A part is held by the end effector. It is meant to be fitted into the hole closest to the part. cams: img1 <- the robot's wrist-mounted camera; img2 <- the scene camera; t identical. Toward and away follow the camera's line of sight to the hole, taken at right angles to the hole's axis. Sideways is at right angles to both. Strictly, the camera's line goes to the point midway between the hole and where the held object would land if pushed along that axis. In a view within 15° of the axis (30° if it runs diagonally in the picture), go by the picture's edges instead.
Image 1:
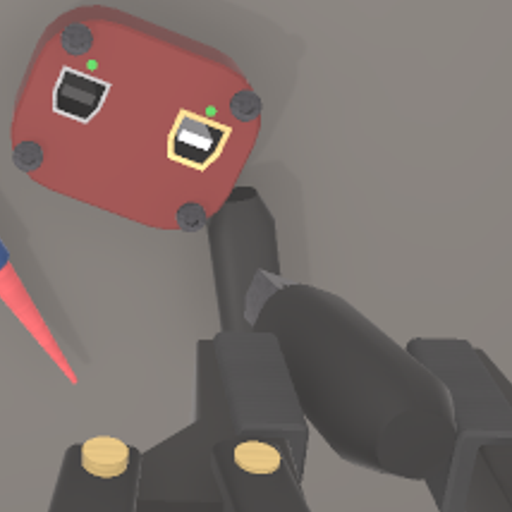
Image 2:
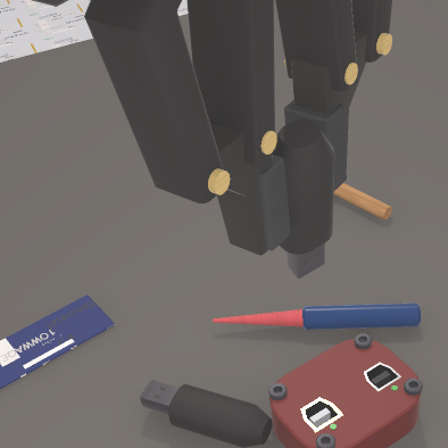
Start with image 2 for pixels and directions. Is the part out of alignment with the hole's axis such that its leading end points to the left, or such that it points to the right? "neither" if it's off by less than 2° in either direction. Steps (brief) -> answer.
Leading end at (303, 262)
30 mm back along its center line: (301, 180)
If it were straight, that would be at (297, 163)
The difference has a component of 2.9 px to the right
At about 4.47 px/mm, that's 2.9 / 4.47 = 0.6 mm
Its tail end leans asin(0.6 / 30) = 1° that way, so its leading end points to the left
Final answer: neither
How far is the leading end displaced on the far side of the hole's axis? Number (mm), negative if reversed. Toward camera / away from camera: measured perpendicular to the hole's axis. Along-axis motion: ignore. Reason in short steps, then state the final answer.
Image 2: leading end at (303, 262), hole at (319, 413)
Image 1: leading end at (271, 299), hole at (195, 141)
Let g be the gap along the axis, d the offset away from image 2's camera, and s the offset to the right in image 2
s ≈ -2.4 mm
In image 2 it looks 38.1 mm out along the axis: 0.61 g + 0.79 d + 0.01 s = 38.1
In image 1 it looks 2.3 mm across the axis (right is positive): -0.98 d - 0.21 s = 2.3
Solving: g = 64.9 mm, d = -1.8 mm
Final answer: -1.8
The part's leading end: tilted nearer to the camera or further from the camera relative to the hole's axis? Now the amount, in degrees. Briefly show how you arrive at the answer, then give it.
If it were straight, the part would be seen about 48° from end-on
It's seen about 37° from end-on
Its tail end leans 48 - 37 = 11° nearer to the camera, so its leading end points further from the camera
Final answer: further, 11°
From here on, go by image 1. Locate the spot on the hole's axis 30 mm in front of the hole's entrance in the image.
(217, 199)
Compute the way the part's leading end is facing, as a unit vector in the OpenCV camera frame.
[-0.15, -0.26, 0.96]
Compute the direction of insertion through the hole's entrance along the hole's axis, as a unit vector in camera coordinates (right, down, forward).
[0.00, -0.38, 0.93]
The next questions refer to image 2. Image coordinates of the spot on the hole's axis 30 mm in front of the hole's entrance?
(316, 349)
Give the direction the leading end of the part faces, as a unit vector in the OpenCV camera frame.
[0.03, 0.54, 0.84]
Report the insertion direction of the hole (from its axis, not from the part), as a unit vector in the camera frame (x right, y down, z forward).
[0.05, 0.69, 0.72]
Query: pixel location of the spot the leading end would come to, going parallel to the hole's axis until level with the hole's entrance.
(312, 418)
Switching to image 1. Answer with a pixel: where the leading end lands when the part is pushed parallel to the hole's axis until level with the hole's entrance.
(210, 146)
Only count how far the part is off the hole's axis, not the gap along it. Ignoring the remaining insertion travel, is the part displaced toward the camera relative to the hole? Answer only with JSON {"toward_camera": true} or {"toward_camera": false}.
{"toward_camera": false}
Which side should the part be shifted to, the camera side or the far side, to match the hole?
The camera side, 2.0 mm.
